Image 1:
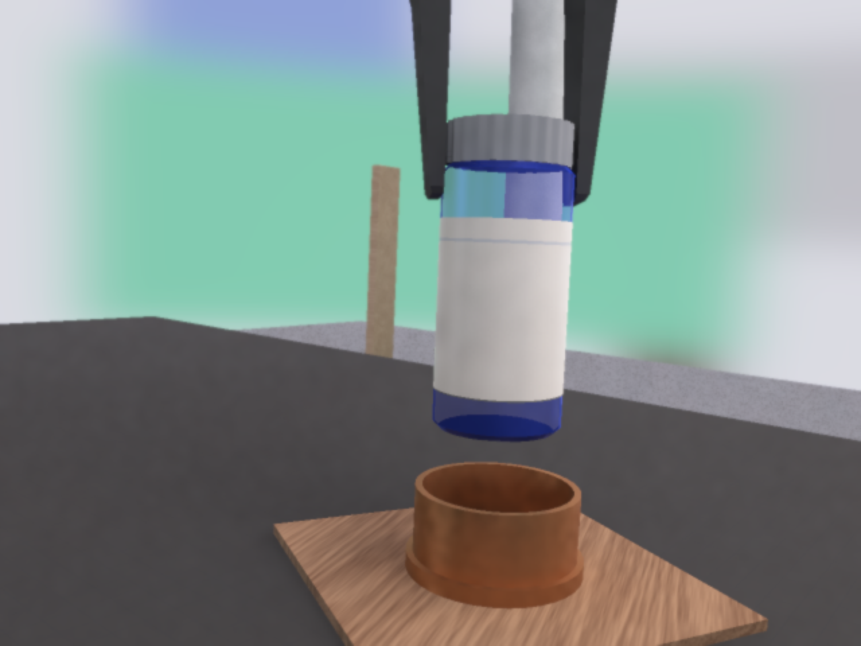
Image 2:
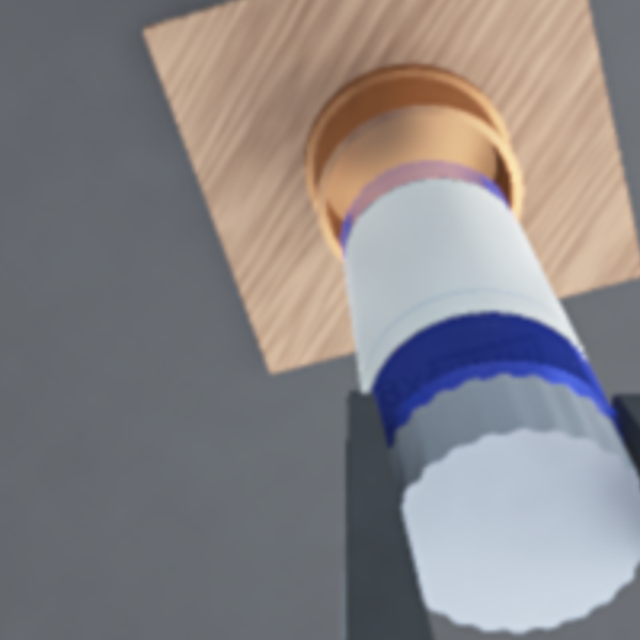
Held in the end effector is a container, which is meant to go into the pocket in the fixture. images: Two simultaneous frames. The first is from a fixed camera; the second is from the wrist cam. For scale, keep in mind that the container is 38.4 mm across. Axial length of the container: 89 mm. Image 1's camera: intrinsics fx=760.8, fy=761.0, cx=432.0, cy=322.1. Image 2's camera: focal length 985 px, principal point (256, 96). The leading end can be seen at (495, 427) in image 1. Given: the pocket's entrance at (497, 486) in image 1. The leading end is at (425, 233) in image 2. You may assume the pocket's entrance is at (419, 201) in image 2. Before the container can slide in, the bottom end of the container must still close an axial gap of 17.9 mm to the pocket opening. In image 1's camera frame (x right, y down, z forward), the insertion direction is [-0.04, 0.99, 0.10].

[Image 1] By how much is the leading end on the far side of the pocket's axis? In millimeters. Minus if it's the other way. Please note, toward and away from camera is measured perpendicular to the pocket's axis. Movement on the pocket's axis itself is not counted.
0
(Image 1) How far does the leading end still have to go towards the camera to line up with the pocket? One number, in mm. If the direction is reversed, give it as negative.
0
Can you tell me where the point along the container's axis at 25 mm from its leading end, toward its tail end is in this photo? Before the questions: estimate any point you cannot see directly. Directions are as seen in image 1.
(499, 344)
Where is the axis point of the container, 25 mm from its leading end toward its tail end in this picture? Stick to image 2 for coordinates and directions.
(444, 293)
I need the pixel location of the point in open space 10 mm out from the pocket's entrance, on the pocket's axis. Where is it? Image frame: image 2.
(426, 220)
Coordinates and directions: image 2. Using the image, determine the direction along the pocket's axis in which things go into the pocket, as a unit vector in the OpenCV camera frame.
[0.00, -0.35, 0.94]
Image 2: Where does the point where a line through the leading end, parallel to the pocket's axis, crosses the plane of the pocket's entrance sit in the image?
(414, 198)
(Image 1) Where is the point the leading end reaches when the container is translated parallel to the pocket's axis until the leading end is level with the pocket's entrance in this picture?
(492, 485)
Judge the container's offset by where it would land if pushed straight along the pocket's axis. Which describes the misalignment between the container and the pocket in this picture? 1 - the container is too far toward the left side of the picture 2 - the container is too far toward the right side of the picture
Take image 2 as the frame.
1
